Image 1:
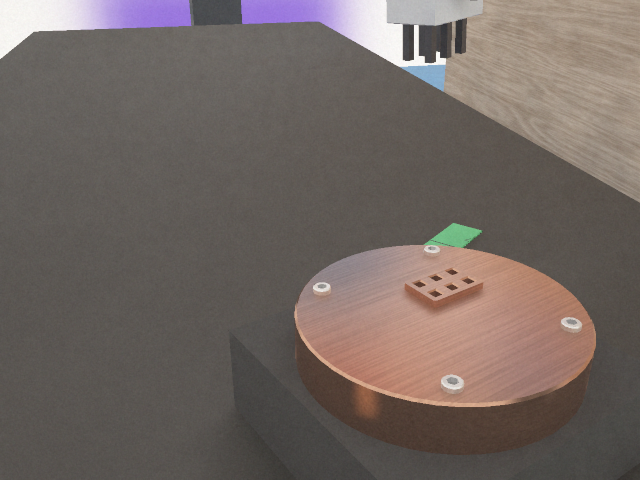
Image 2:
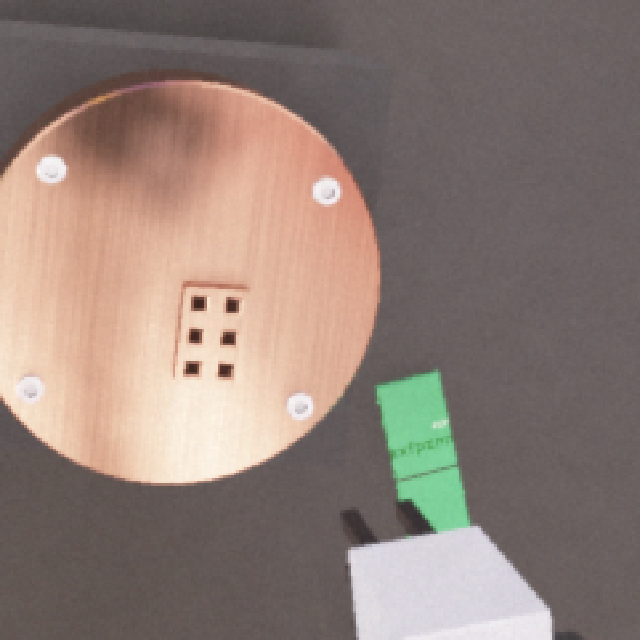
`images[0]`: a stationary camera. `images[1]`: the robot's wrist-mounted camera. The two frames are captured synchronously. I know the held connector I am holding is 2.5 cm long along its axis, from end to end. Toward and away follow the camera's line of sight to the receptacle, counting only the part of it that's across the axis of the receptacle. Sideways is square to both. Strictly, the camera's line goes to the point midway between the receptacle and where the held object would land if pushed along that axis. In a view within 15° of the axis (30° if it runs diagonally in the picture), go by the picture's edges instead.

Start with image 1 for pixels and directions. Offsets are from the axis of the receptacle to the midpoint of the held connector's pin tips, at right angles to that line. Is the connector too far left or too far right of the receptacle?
left
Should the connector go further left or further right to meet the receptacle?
right
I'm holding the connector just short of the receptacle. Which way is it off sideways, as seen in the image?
Left.
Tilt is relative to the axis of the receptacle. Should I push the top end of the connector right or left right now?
Right
